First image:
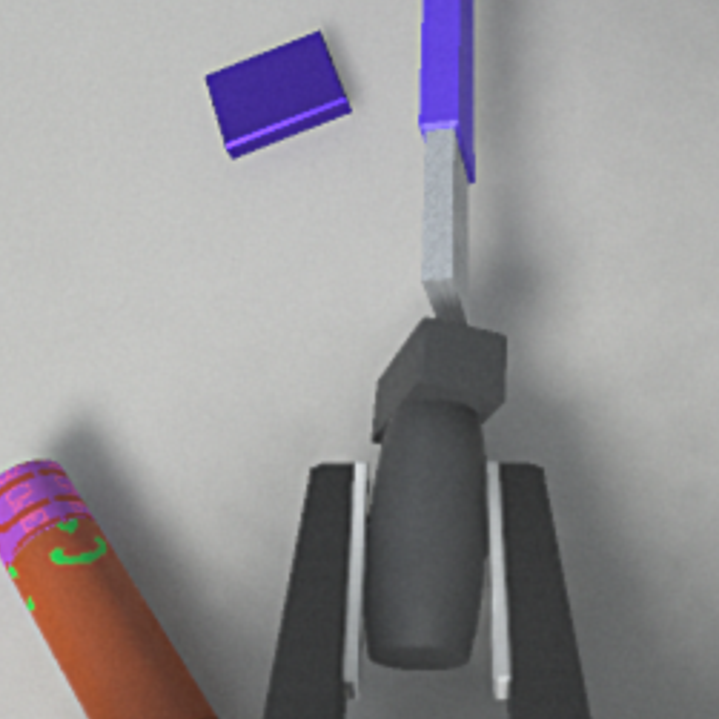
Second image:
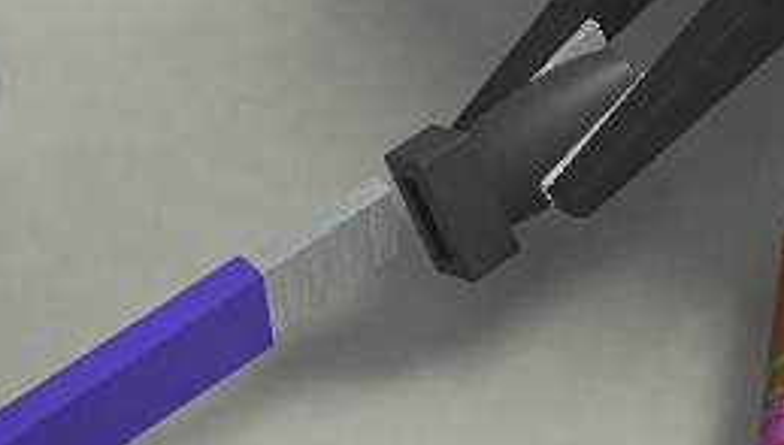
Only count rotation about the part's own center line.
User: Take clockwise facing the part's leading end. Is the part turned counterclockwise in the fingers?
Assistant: Yes
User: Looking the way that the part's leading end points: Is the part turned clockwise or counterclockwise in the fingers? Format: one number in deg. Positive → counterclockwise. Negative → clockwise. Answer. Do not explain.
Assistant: -19
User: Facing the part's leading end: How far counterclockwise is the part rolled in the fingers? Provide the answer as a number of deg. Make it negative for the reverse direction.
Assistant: 19
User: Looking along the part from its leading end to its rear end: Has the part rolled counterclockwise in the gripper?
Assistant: Yes
